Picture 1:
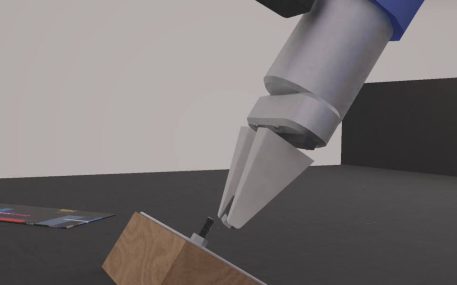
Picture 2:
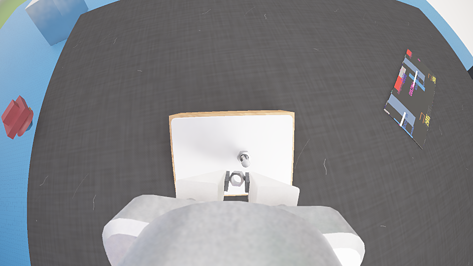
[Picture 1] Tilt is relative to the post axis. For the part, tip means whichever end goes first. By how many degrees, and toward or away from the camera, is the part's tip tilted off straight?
20 degrees, away from the camera.

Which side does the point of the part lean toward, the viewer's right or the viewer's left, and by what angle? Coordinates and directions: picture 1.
The viewer's left, 7°

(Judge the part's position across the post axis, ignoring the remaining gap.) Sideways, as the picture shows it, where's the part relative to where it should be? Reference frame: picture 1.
Too far right
